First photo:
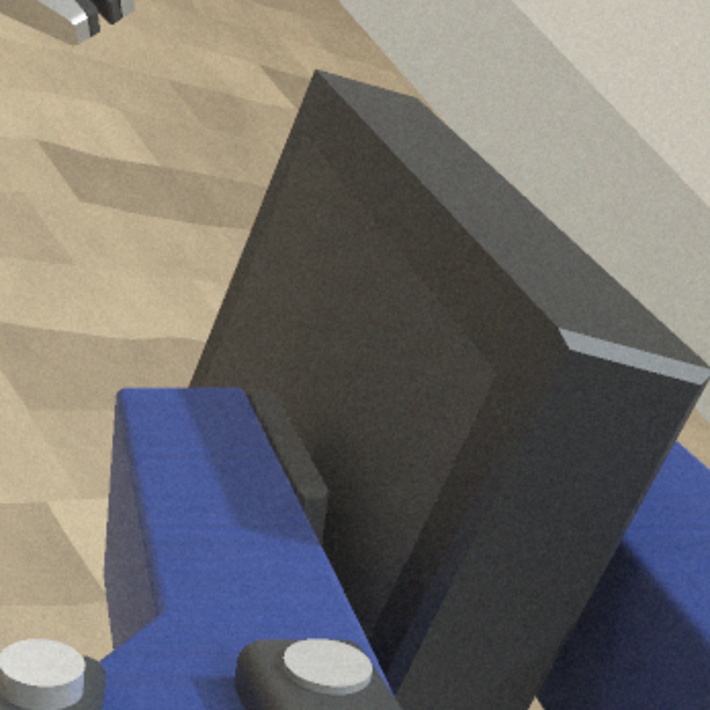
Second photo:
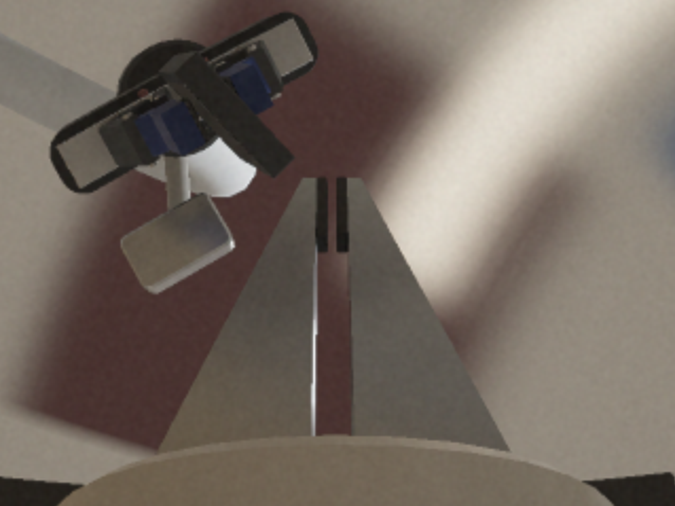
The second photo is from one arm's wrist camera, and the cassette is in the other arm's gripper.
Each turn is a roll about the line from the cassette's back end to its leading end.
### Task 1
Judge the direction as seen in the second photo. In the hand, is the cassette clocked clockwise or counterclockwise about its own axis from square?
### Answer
Counterclockwise

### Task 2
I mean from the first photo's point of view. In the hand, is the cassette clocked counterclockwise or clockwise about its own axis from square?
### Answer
Clockwise

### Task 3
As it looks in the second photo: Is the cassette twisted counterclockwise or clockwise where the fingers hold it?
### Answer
Counterclockwise

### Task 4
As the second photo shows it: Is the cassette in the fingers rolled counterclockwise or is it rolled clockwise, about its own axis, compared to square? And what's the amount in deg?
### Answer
15.5° counterclockwise
